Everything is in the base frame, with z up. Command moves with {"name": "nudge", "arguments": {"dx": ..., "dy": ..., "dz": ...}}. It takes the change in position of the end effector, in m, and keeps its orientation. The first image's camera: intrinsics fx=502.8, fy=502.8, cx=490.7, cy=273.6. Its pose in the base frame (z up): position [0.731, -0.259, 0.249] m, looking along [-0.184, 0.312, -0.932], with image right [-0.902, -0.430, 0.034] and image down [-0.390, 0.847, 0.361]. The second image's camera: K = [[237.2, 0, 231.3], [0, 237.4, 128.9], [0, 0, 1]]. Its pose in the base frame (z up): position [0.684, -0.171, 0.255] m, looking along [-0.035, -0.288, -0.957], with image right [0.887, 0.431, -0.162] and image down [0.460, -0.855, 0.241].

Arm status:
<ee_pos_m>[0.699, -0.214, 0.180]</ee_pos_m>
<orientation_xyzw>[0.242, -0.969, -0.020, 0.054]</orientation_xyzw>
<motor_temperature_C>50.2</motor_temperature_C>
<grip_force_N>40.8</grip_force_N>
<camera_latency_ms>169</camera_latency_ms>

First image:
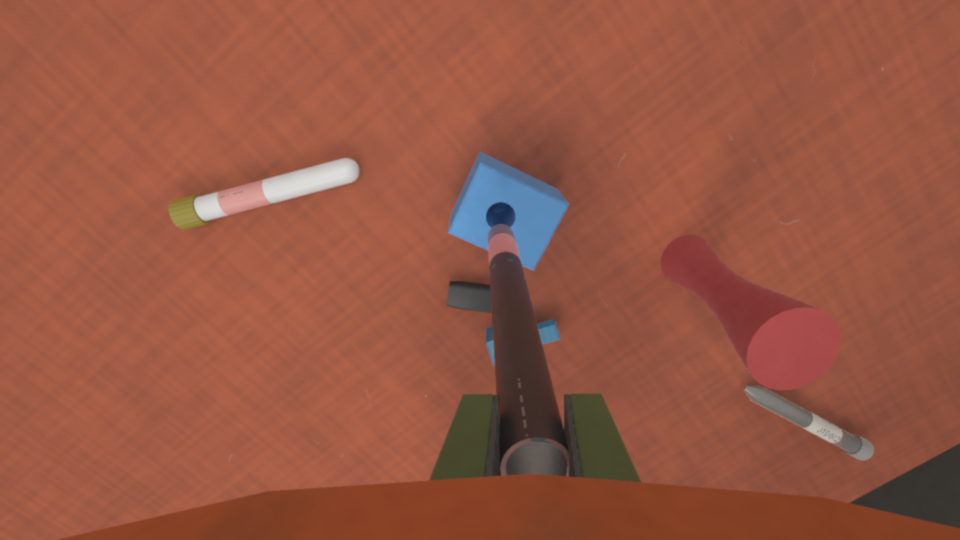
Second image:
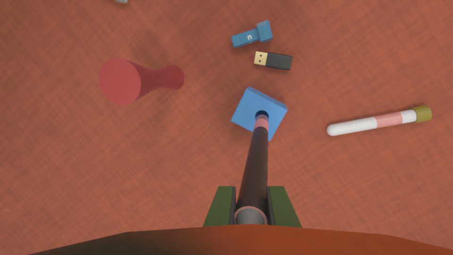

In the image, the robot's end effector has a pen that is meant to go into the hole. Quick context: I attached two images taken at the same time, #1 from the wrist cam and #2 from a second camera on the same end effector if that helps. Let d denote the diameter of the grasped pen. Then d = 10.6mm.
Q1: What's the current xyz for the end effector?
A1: [0.699, -0.214, 0.180]
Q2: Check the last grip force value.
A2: 40.8 N
